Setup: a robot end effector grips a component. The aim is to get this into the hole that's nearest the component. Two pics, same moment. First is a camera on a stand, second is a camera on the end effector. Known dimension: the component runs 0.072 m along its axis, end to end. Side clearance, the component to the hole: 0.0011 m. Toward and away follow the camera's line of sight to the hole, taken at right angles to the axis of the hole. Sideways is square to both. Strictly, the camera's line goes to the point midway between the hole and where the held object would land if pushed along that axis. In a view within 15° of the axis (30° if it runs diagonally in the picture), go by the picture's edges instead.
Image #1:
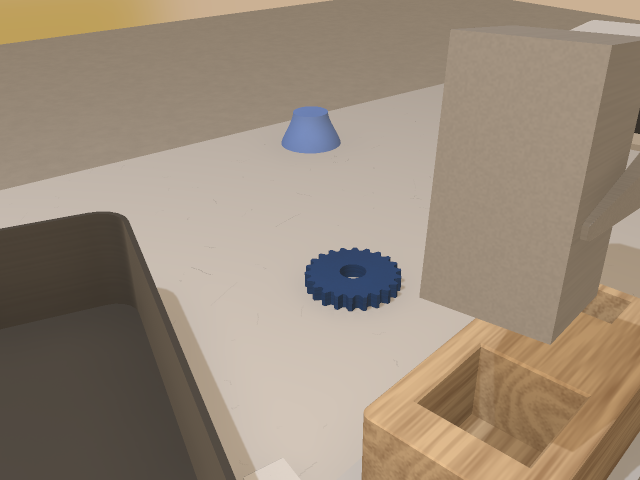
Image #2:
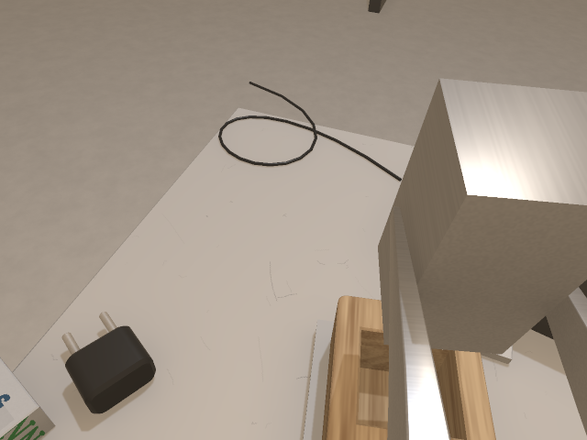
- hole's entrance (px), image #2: [409, 379]
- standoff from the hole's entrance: 44.2 mm
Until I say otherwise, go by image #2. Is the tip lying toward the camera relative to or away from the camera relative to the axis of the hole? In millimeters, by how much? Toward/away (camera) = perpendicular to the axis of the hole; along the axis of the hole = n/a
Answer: away, 7.2 mm
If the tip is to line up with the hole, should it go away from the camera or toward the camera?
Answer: toward
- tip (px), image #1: [509, 296]
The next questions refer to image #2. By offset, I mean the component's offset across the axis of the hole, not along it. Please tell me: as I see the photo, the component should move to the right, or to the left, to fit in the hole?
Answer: To the right
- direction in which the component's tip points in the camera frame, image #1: [-0.05, 0.93, 0.37]
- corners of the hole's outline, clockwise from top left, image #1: [417, 401], [481, 344], [587, 395], [529, 465]
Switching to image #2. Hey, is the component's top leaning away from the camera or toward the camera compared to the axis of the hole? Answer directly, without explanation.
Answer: toward
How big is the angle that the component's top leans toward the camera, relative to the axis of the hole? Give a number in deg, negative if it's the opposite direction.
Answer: 6
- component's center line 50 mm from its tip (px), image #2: [495, 202]
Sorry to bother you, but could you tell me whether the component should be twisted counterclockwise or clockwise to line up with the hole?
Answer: Clockwise
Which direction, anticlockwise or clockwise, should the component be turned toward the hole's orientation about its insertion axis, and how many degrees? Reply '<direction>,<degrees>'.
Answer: clockwise,5
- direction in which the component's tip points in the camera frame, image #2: [-0.07, 0.62, 0.78]
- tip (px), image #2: [435, 296]
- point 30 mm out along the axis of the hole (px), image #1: [514, 323]
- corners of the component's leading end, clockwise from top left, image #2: [377, 246], [478, 255], [501, 354], [384, 344]
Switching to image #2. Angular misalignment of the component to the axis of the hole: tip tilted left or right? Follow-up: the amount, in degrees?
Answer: left, 5°
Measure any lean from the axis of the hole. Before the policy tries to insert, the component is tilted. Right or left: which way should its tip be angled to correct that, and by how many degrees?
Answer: Right, 5 degrees
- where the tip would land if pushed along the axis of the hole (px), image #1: [491, 412]
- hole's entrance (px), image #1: [502, 398]
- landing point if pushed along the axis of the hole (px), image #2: [407, 359]
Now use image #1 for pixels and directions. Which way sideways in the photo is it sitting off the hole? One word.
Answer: left
